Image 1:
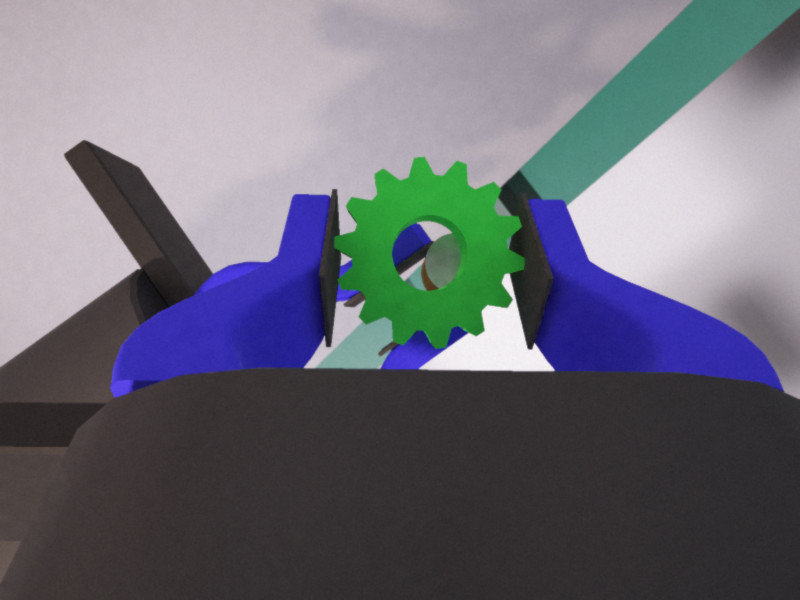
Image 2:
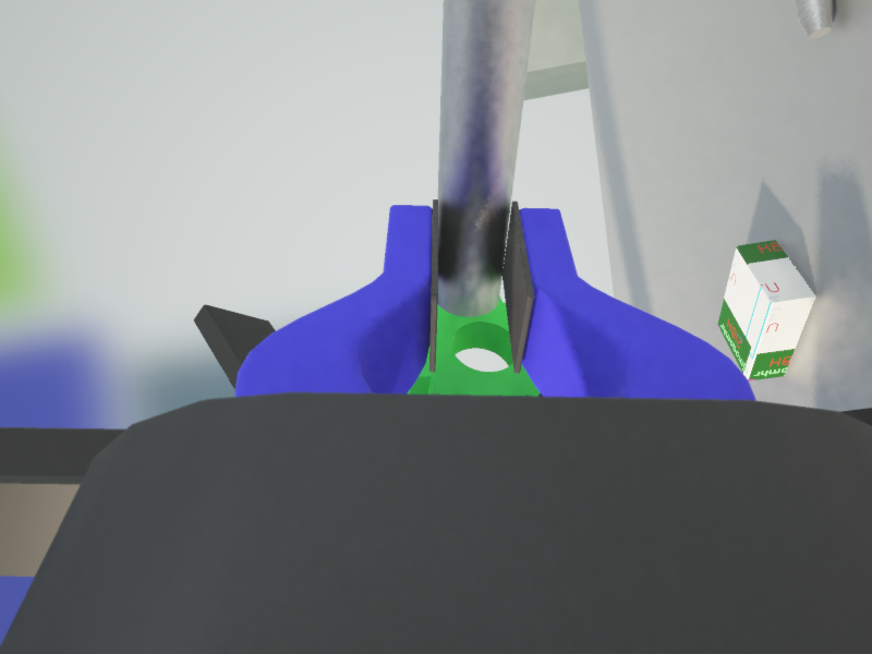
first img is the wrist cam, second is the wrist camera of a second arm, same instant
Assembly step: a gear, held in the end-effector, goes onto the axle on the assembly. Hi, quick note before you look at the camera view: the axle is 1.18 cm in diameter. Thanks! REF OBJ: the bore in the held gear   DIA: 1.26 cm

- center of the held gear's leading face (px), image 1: (426, 256)
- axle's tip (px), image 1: (455, 263)
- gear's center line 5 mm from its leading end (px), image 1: (428, 254)
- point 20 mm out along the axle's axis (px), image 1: (457, 256)
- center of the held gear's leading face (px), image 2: (484, 345)
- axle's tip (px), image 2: (467, 296)
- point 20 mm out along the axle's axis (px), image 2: (461, 373)
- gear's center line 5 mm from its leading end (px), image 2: (481, 363)
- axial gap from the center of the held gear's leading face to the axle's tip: 9 mm
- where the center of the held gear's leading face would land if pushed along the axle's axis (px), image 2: (488, 310)
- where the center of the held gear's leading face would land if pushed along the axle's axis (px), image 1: (427, 259)
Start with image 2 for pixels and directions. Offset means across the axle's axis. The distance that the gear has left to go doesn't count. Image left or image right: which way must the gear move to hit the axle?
Image left
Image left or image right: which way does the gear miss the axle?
Image right
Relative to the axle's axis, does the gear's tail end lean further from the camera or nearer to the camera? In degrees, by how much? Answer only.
further, 4.7°
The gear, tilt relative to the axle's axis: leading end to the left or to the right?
right
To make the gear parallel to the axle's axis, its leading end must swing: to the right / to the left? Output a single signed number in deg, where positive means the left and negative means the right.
4.0
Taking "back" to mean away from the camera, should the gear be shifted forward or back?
back
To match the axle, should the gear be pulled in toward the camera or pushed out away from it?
Pushed out
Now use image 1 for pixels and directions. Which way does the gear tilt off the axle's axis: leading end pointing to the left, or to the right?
left
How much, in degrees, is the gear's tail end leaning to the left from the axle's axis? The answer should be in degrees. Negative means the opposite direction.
-6.2
